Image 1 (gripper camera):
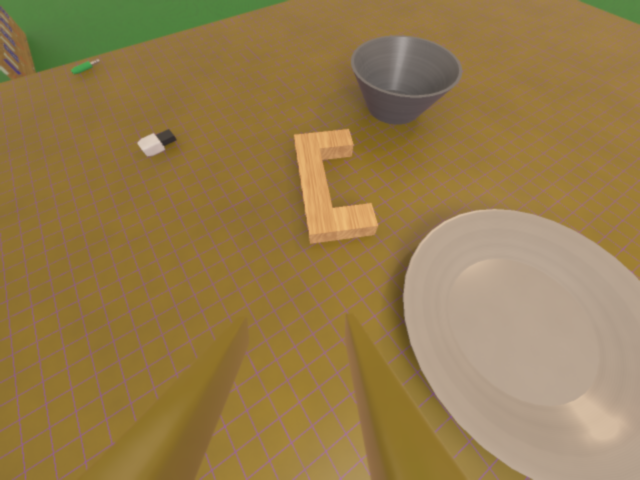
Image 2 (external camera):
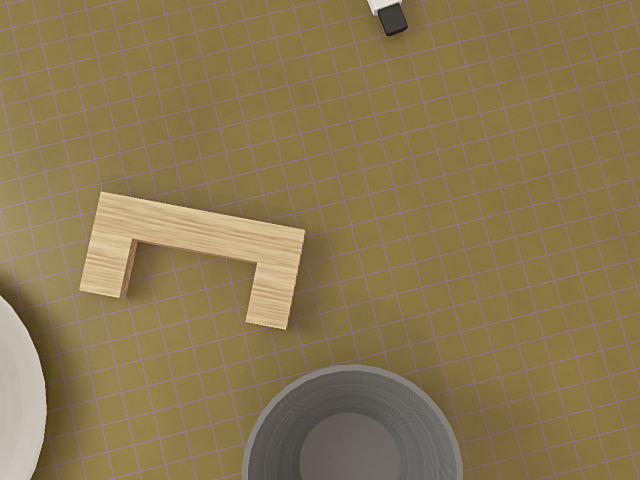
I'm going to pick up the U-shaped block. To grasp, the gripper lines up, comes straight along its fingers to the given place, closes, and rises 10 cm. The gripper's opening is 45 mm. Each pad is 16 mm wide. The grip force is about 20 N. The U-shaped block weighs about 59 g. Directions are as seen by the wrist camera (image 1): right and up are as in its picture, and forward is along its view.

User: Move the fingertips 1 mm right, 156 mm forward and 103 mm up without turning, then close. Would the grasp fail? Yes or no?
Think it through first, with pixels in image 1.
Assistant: Open fingertips: [290, 183] and [331, 182]
Their height above the table: 8 mm
Way in: clear.
The fingers overlap it by 19 mm from their tips.
Width at the pads: 27 mm
Once gripped, the pads press on it head-on.
Weight: about 59 g
Center of mass: [324, 181]
The pads can hold that.
Answer: No

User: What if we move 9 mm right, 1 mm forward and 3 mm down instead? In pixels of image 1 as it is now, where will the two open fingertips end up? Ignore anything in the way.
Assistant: [268, 334] and [363, 332]

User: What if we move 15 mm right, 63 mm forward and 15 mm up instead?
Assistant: [294, 276] and [358, 275]

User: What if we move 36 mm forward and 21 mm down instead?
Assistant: [265, 343] and [339, 341]
